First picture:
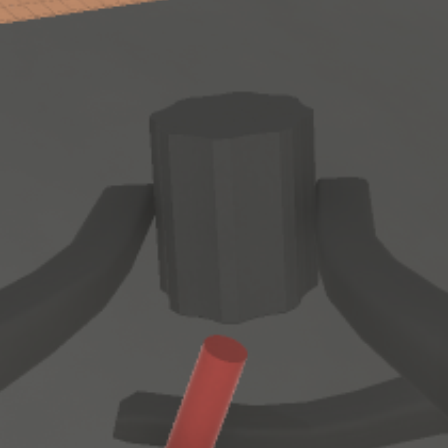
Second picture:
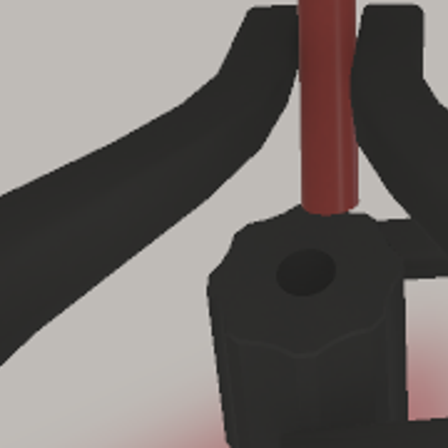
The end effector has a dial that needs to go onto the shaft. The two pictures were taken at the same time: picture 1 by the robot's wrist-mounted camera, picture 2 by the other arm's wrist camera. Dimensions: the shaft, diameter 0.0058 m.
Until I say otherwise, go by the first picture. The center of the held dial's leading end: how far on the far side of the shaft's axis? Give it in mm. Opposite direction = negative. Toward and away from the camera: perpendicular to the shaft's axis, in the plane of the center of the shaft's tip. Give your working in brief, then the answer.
The first picture: leading end at (240, 285), shaft at (225, 348)
The second picture: leading end at (306, 272), shaft at (330, 202)
Let g be the gap along the axis, d the offset away from the first picture's camera, and s the offset to the right in the first picture
s ≈ -1.0 mm
In the first picture it looks 7.7 mm out along the axis: 0.87 g + 0.49 d = 7.7
In the second picture it looks -2.6 mm across the axis (right is positive): -1.0 d + 0.04 s = -2.6
Solving: g = 7.4 mm, d = 2.6 mm
=> +2.6
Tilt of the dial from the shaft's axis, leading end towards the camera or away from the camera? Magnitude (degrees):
3 degrees away
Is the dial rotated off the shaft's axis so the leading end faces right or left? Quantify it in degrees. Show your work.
Leading end at (240, 285)
20 mm back along its center line: (233, 134)
If it were straight, that would be at (292, 142)
The difference has a component of 58.2 px left
At about 8.1 px/mm, that's 58.2 / 8.1 = 7.2 mm
Its rear end leans asin(7.2 / 20) = 21° that way, so its leading end points right
=> 21 degrees right
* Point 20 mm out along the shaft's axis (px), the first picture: (277, 205)
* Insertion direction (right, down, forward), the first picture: [-0.34, 0.93, 0.15]
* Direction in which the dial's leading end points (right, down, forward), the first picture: [0.02, 0.98, 0.20]
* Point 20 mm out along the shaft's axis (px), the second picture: (333, 394)
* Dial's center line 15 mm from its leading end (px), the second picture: (314, 374)
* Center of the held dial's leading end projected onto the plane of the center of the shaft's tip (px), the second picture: (305, 200)
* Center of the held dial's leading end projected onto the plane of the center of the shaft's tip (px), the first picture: (221, 336)
